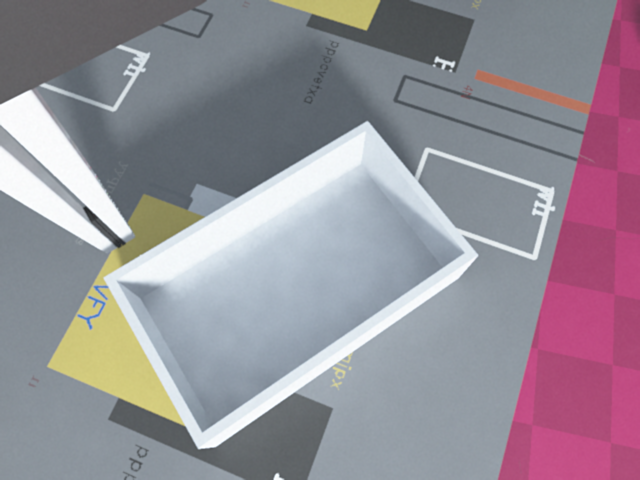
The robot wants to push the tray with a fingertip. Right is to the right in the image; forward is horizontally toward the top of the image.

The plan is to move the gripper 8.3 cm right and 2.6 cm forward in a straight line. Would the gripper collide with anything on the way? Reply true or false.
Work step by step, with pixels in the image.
Path of the gripper's tip: (118, 239) to (295, 190)
Height above the table: 2.0 cm to 2.0 cm
After 5.4 cm, a finger hits the tray at (239, 197).
Answer: true
